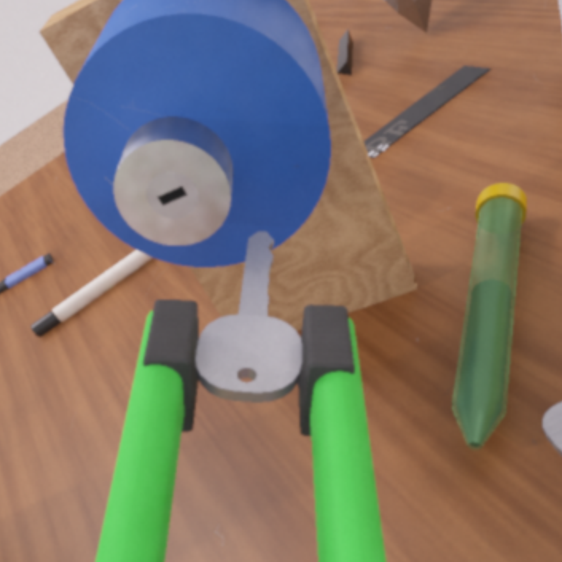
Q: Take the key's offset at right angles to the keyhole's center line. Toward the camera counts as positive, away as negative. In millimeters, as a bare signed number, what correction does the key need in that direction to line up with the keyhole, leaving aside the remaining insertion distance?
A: 7

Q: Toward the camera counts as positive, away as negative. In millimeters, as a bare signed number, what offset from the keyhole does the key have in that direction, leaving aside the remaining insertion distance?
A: -7

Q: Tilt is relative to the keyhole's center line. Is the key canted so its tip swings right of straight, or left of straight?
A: Right

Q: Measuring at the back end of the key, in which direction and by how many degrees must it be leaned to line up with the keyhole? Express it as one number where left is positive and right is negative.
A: -2°

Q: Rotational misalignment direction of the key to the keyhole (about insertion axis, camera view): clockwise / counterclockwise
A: clockwise

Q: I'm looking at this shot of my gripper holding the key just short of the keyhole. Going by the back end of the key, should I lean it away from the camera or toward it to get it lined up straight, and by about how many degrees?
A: Toward the camera, 6°

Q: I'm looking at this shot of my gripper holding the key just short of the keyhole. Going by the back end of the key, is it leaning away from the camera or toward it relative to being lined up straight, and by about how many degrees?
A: Away from the camera, 6°

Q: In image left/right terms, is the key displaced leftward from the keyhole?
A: No

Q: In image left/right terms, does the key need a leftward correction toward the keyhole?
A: Yes

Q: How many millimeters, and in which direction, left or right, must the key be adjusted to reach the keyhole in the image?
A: 23 mm, left
